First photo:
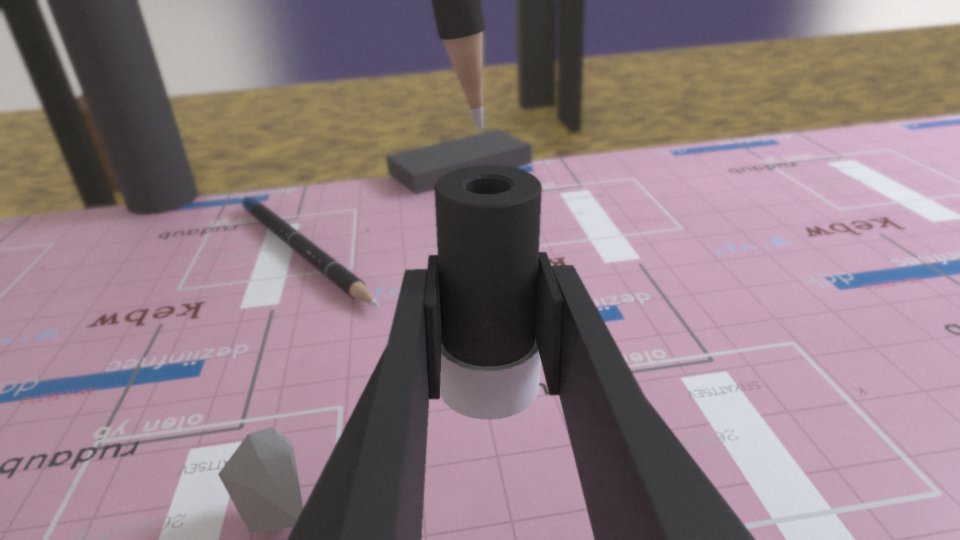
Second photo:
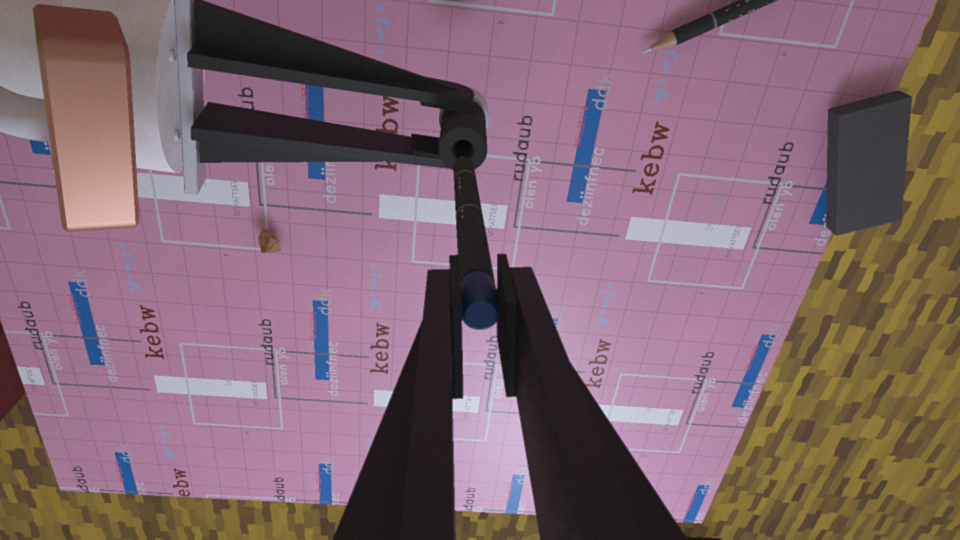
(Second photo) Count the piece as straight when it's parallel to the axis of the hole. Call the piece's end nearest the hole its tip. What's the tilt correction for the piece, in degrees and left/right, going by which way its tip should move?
2° right

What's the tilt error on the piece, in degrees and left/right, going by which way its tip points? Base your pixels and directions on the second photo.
2° left

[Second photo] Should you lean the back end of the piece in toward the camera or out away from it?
away

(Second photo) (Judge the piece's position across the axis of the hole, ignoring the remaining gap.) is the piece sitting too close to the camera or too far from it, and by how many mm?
too close to the camera, 1.5 mm

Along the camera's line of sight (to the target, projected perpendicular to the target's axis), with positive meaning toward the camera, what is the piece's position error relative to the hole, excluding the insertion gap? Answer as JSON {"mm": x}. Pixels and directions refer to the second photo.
{"mm": 1.5}

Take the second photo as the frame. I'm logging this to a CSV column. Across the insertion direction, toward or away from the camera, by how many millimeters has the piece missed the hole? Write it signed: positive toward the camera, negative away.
1.5
